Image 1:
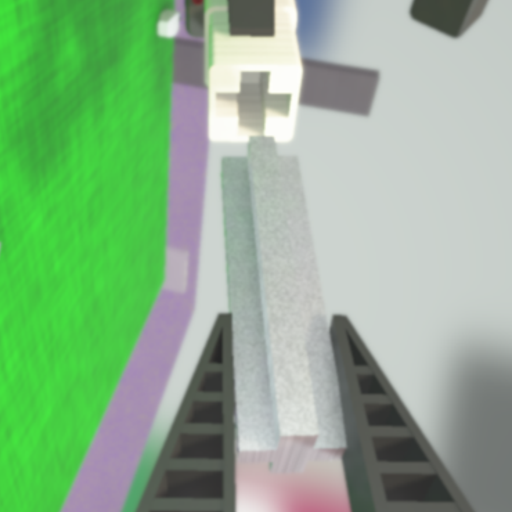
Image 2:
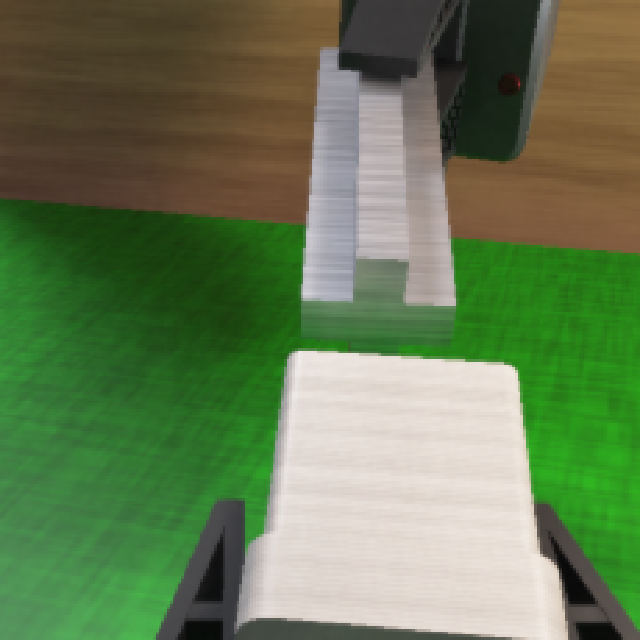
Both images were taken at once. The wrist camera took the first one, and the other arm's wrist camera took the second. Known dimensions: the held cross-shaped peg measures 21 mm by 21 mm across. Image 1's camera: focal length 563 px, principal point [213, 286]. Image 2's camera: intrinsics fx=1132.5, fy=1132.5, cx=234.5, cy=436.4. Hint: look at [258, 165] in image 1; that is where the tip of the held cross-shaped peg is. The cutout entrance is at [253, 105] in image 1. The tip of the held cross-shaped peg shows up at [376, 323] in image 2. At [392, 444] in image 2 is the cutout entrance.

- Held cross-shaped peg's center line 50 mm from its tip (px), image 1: [276, 315]
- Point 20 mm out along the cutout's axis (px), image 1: [256, 147]
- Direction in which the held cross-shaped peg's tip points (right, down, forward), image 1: [-0.03, -0.81, 0.59]
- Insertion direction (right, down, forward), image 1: [-0.01, -0.79, 0.61]
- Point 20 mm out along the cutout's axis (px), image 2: [393, 347]
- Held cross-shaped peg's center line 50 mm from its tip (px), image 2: [375, 149]
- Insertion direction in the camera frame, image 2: [-0.11, 0.65, -0.75]
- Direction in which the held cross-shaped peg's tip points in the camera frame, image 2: [-0.09, 0.67, -0.74]
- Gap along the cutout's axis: 25 mm
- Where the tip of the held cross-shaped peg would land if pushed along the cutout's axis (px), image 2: [372, 440]
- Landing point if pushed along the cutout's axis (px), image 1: [254, 112]

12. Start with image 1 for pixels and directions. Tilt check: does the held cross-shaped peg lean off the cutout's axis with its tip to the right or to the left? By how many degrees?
Left, 1°

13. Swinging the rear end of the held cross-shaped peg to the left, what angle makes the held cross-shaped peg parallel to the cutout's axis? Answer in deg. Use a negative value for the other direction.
+1

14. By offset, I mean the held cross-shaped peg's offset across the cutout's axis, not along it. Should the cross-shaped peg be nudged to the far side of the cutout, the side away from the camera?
No

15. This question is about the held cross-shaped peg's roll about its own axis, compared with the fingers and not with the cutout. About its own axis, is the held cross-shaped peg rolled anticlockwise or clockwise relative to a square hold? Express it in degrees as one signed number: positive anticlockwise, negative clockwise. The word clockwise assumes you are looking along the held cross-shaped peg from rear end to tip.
0

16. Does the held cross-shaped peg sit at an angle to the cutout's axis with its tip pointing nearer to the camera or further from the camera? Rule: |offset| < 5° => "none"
none

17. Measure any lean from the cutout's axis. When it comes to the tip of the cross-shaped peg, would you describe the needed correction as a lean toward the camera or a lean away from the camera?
Away
